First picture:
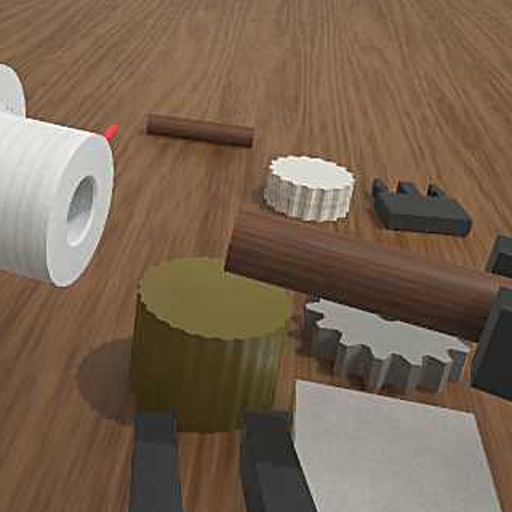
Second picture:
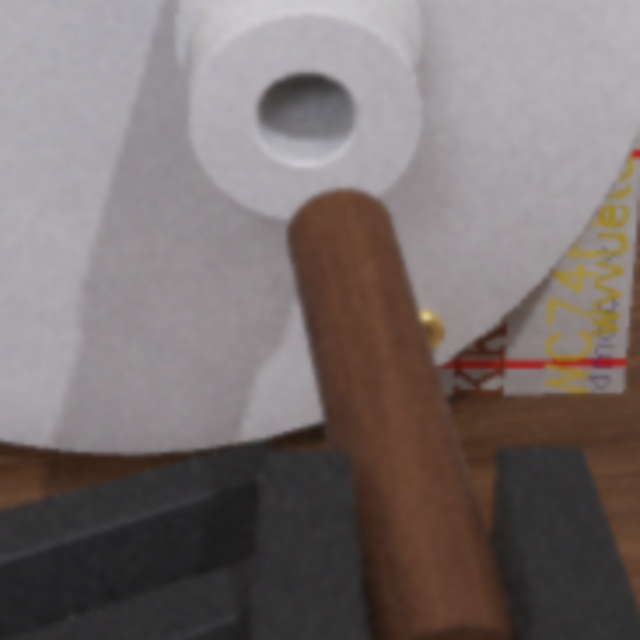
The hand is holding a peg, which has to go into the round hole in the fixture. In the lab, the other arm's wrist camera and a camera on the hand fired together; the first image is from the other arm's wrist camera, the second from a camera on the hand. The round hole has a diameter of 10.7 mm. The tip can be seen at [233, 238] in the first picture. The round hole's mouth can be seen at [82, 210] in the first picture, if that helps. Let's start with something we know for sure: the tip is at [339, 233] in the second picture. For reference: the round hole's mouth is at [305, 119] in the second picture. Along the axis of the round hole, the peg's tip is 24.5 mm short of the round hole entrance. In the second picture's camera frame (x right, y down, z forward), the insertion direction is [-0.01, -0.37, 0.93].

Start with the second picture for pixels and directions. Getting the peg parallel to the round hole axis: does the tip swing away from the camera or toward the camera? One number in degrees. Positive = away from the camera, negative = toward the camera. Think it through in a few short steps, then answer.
Tip at [339, 233]
30 mm back along its center line: [395, 450]
If it were straight, that would be at [362, 431]
The difference has a component of 23.0 px away from the camera
At about 10.27 px/mm, that's 23.0 / 10.27 = 2.2 mm
Its tail end leans asin(2.2 / 30) = 4° that way, so its tip points toward the camera
Final answer: 4
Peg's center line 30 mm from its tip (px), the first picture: [432, 294]
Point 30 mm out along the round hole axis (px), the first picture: [264, 258]
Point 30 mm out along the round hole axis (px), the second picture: [319, 271]
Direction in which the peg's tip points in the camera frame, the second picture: [-0.10, -0.43, 0.90]
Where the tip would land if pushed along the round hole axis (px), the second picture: [326, 113]
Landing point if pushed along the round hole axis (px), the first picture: [88, 201]
